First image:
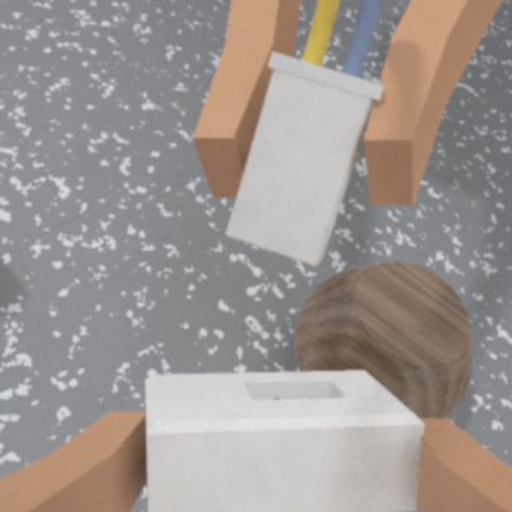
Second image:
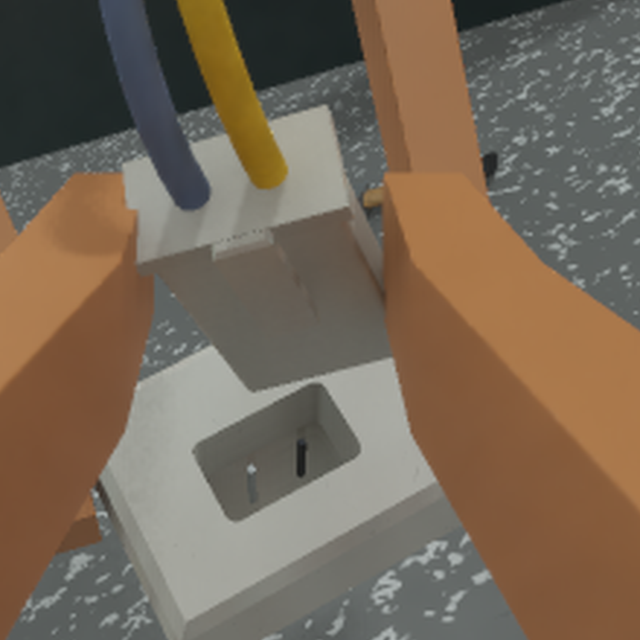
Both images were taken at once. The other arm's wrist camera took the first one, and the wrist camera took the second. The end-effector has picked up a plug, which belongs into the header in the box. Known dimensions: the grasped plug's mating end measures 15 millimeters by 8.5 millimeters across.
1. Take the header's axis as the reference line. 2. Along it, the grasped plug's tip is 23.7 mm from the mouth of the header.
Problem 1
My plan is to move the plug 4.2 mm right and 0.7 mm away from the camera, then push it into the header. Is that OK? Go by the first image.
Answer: No. Tilt the plug's back end 15° left and 3° away from the camera, pivoting on its tip. Roll it 21° counterclockwise, as seen from its back end. Then make that move, and push it straight in.

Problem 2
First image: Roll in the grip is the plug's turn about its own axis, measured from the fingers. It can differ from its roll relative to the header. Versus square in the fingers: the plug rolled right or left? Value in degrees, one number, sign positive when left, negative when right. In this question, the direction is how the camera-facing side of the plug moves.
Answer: -9

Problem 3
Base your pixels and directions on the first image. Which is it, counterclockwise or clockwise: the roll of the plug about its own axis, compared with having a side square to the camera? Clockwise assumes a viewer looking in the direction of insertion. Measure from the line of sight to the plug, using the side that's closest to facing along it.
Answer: Clockwise
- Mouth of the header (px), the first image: (294, 390)
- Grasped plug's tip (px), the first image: (274, 248)
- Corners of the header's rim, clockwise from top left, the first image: (244, 382), (331, 380), (347, 397), (253, 400)
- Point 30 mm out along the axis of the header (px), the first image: (303, 208)
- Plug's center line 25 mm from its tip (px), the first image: (325, 87)
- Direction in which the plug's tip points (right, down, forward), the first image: [-0.29, 0.91, 0.30]
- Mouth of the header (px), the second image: (276, 449)
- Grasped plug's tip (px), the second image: (320, 331)
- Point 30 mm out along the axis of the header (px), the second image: (277, 317)
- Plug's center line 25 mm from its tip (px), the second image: (238, 197)
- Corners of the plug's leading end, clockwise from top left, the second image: (234, 309), (391, 268), (411, 354), (247, 395)
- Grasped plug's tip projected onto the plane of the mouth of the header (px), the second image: (314, 432)
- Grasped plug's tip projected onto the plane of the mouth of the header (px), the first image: (269, 390)
